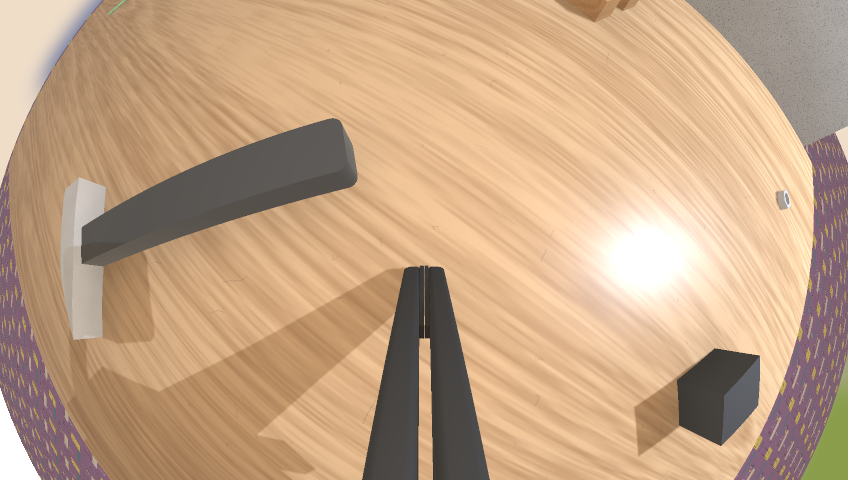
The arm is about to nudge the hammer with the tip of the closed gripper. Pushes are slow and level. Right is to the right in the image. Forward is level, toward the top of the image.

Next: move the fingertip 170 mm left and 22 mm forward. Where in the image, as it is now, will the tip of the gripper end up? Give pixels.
(141, 225)

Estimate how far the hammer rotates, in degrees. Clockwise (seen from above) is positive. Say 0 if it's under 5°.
-13
